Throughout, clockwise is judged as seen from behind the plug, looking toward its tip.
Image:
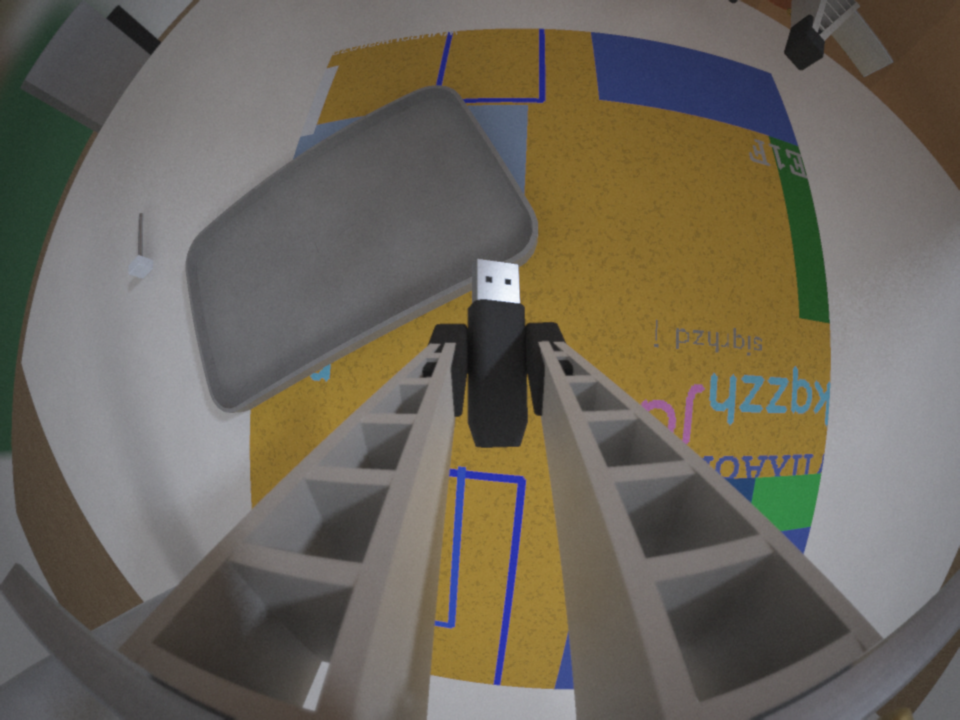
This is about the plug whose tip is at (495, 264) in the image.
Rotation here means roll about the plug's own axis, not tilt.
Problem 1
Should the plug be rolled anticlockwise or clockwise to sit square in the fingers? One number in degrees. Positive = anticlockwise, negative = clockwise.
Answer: 20
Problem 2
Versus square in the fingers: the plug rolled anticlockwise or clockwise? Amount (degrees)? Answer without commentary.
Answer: Clockwise, 20 deg
